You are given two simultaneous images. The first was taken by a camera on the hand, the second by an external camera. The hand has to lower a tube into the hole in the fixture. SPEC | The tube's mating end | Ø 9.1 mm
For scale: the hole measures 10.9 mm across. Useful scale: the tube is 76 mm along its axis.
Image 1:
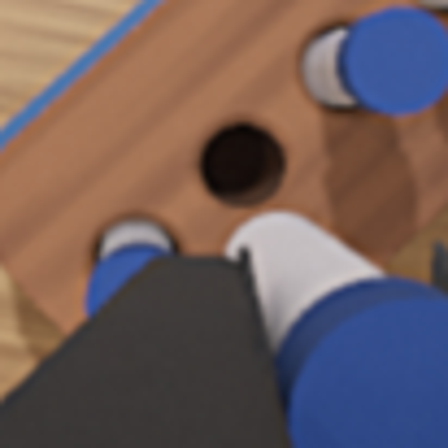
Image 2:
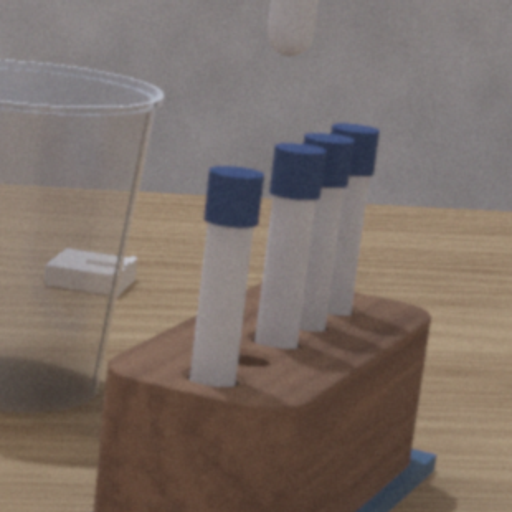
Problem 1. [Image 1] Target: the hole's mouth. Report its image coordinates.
(243, 166)

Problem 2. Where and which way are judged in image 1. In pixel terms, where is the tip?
(273, 261)

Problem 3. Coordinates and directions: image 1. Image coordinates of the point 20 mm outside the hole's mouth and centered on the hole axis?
(255, 173)

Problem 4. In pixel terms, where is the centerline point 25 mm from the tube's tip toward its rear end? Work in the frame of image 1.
(301, 293)

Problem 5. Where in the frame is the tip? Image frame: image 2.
(287, 55)

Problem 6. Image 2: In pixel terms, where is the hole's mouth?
(246, 357)

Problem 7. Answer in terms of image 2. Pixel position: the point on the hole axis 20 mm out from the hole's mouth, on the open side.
(257, 265)

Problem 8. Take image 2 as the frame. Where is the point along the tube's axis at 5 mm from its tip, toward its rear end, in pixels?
(290, 30)

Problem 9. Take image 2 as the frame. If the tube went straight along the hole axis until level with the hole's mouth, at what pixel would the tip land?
(250, 365)

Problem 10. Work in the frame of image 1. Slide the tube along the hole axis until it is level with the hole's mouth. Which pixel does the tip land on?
(229, 212)

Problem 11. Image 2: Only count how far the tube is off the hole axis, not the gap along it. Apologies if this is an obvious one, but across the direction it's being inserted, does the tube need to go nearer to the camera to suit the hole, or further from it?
further

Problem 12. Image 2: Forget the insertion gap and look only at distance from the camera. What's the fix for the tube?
Move it away from the camera.
